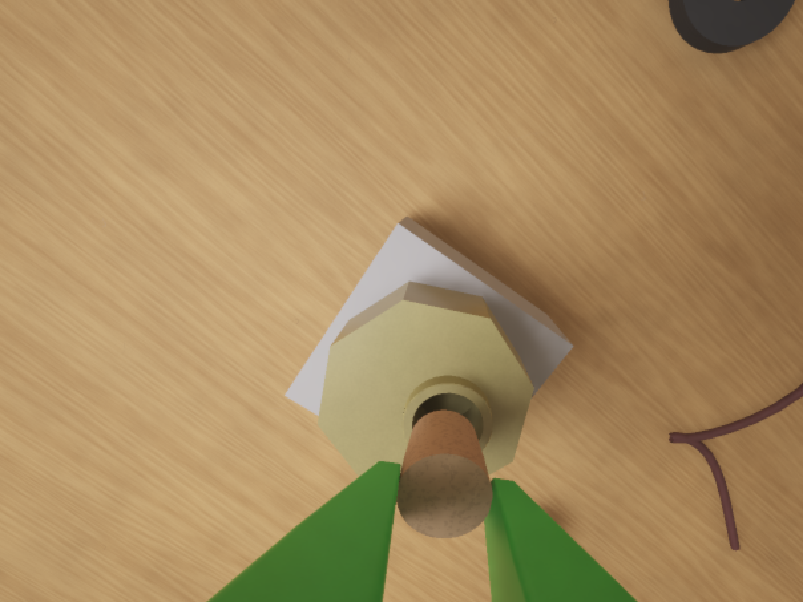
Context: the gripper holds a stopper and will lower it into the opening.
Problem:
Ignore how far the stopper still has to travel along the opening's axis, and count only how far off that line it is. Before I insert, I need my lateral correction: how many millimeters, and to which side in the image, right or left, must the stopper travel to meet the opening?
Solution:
1.5 mm, right
